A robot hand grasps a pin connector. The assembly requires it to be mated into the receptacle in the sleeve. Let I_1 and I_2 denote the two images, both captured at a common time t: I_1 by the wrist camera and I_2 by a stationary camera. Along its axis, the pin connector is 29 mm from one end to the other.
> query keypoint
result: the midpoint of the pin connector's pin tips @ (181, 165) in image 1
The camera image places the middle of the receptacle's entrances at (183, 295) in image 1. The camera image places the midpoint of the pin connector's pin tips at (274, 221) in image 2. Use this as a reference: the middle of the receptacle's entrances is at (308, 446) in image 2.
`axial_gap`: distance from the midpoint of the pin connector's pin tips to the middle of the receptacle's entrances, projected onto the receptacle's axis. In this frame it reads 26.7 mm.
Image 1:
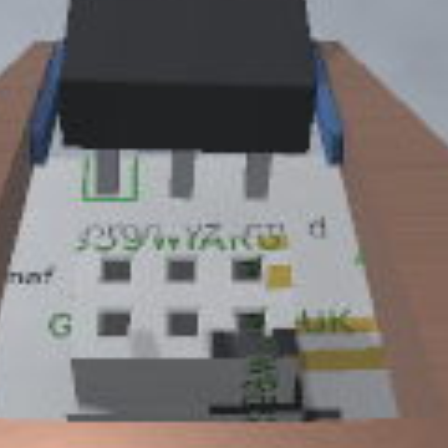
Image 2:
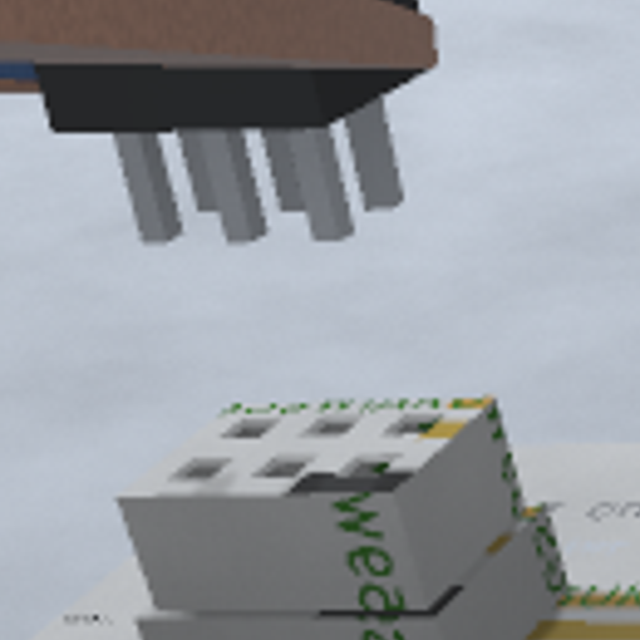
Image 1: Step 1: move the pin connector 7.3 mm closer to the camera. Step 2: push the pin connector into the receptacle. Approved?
Not yet. Tilt the pin connector's back end 2° left and 2° closer to the camera, pivoting on its leading end. Then make that move, and push it straight in.
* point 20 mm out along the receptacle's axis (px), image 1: (183, 224)
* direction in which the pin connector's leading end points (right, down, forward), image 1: [-0.04, 0.81, 0.59]
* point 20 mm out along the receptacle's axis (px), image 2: (261, 295)
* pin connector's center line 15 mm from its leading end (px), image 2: (244, 100)
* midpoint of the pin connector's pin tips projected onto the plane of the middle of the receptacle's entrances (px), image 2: (335, 421)
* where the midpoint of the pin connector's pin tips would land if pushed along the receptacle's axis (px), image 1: (182, 263)
